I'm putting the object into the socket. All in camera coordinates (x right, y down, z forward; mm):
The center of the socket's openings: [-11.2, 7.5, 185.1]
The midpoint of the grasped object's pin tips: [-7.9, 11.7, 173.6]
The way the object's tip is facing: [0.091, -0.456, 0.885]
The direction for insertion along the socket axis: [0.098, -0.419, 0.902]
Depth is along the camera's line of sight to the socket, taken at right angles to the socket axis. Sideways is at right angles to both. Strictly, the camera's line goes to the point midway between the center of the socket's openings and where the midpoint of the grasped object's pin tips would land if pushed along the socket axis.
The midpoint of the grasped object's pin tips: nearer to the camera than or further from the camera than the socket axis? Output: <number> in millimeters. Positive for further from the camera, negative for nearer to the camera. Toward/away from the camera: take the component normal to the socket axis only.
-2.2
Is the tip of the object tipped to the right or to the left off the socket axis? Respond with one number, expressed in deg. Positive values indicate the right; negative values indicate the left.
-1
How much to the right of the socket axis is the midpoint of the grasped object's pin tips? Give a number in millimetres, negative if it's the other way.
4.1
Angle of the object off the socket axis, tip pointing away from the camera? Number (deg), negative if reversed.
-2
